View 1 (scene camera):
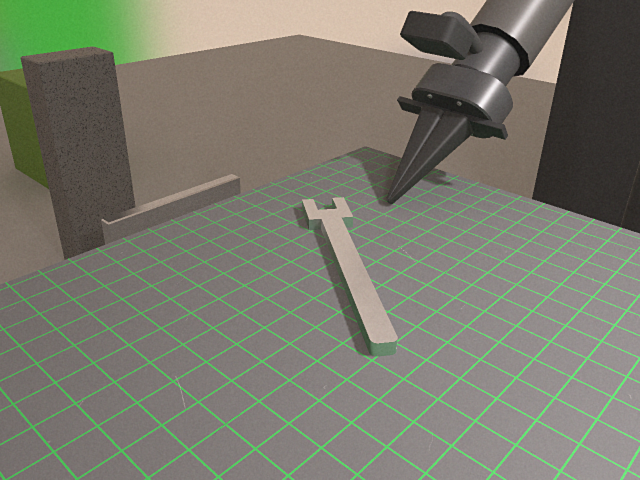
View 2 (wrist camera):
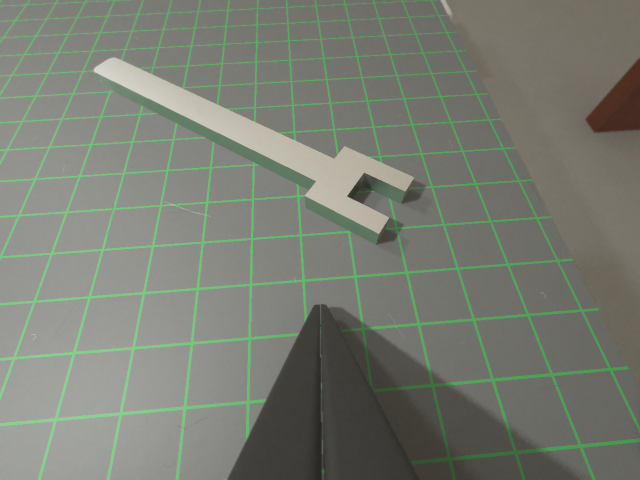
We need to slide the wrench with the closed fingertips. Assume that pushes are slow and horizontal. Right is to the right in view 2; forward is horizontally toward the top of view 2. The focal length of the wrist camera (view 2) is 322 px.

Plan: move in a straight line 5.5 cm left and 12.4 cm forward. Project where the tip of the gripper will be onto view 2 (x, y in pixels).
(230, 112)

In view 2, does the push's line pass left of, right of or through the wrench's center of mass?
Through it

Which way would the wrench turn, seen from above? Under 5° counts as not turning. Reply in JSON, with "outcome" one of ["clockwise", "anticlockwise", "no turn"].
{"outcome": "no turn"}
